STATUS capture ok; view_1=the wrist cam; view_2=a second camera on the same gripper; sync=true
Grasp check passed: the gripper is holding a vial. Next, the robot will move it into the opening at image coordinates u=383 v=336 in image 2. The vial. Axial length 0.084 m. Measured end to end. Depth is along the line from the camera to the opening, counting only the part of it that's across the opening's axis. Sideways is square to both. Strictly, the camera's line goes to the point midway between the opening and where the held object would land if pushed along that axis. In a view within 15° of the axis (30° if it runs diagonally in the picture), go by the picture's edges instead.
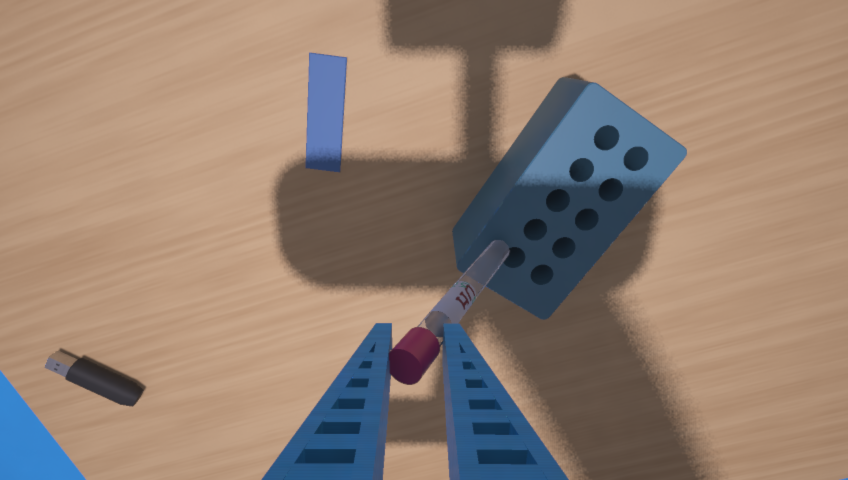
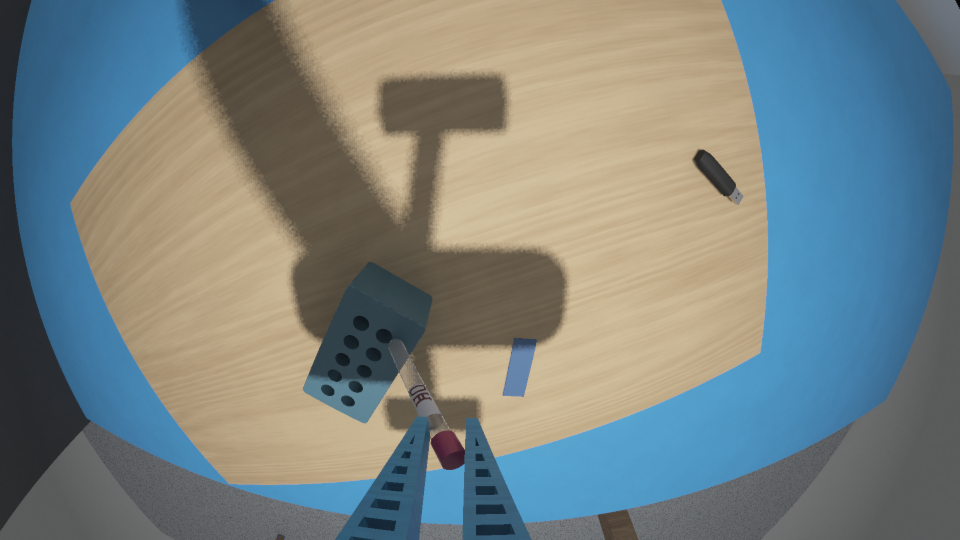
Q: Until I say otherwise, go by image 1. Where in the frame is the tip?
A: [499, 249]
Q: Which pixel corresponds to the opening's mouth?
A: [513, 257]
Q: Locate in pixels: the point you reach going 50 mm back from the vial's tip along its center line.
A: [454, 304]
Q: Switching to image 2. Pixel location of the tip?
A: [395, 345]
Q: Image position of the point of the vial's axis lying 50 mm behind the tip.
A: [423, 402]
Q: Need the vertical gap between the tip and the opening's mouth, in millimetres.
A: 1.7 mm
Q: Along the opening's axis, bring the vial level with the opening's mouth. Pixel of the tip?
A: [395, 343]
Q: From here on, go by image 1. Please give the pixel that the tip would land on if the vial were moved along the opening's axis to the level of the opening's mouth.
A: [499, 247]
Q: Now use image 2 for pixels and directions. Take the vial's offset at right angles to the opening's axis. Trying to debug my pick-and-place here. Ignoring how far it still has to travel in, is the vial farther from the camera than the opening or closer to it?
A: Farther
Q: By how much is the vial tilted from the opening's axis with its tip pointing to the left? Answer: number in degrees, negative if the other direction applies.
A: 21.9
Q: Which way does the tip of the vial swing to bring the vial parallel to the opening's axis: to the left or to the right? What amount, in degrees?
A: Right, 21.9°
